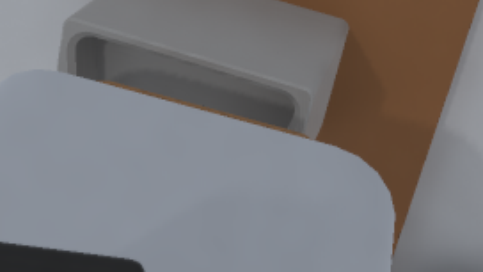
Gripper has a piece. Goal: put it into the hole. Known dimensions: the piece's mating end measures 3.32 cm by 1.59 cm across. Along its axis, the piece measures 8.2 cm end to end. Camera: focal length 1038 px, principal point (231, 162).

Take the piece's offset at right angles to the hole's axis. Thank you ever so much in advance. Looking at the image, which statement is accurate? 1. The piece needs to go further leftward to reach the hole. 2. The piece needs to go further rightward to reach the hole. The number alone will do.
1

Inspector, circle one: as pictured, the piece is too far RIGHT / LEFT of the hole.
Right

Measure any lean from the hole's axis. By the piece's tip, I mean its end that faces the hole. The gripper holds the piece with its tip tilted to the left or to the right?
The tip is tilted to the left.

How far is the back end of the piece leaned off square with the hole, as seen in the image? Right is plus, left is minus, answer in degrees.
4°

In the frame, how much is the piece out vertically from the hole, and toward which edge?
2 mm, toward the bottom edge
